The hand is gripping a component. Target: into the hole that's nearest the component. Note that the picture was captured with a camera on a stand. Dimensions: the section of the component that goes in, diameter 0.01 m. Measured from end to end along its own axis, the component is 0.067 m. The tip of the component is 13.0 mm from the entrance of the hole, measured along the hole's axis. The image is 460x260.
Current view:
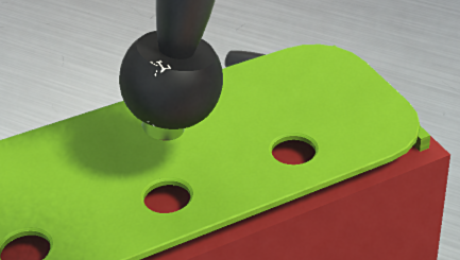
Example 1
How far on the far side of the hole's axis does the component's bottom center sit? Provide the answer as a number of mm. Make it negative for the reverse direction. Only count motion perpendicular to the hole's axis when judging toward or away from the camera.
9

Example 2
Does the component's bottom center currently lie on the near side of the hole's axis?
No

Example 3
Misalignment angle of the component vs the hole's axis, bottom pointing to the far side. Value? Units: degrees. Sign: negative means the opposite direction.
-3.0

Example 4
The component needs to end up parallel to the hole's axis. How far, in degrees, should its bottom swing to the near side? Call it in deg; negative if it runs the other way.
-3.0

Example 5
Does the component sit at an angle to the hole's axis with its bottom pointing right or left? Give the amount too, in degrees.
Left, 13.1 degrees

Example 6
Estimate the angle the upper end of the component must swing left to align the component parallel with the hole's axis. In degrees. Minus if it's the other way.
13.1

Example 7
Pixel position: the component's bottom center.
(162, 128)

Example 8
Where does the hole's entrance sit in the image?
(166, 194)

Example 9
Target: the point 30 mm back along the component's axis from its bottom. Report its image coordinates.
(181, 18)

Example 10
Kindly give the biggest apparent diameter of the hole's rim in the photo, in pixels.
48 px

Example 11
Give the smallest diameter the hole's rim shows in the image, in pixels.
32 px

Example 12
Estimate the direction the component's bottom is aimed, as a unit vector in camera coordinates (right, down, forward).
[-0.21, 0.82, 0.53]

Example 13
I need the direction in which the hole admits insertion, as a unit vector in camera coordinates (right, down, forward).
[0.01, 0.79, 0.62]

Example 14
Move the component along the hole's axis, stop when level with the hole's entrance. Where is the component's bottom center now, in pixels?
(167, 169)

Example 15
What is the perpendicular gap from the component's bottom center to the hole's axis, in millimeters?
9 mm
